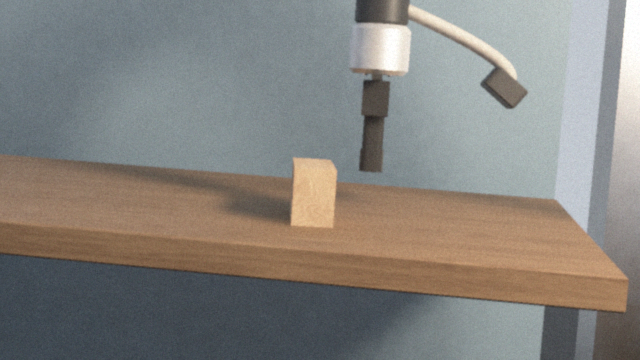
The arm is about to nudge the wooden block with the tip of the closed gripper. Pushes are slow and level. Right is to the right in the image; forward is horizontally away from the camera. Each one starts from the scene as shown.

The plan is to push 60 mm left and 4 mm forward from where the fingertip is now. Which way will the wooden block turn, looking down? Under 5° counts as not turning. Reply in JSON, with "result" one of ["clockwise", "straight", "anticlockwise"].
{"result": "anticlockwise"}

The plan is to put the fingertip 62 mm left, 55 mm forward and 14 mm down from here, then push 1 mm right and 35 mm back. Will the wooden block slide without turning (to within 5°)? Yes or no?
Yes

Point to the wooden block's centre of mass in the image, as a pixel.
(311, 190)

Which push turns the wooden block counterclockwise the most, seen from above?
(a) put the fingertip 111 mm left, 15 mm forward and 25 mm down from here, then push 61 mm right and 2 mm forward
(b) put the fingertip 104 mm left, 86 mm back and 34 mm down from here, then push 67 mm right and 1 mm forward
(b)
